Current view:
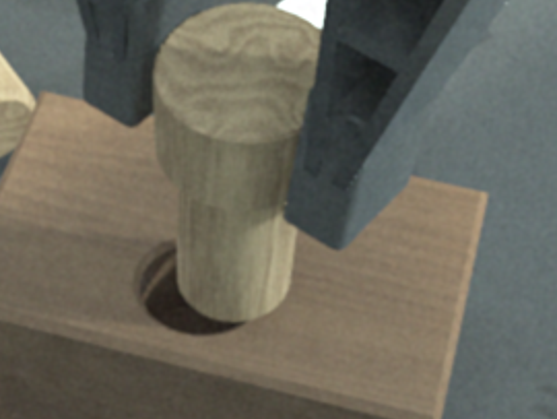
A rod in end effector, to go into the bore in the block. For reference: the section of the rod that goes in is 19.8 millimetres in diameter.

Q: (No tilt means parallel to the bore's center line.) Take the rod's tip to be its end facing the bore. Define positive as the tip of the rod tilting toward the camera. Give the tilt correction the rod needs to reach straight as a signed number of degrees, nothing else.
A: 4.1
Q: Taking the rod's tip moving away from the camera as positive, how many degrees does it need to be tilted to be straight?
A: -4.1°
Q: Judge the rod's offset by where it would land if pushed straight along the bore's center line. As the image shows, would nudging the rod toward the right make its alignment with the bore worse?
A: Yes
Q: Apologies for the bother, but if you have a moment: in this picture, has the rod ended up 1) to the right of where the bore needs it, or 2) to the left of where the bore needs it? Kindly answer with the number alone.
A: 1
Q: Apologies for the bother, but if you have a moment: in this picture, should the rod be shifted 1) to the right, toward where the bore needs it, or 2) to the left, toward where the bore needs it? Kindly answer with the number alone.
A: 2
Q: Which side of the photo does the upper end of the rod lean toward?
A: The left.
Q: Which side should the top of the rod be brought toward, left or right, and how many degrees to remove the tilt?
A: Right, 2.9°
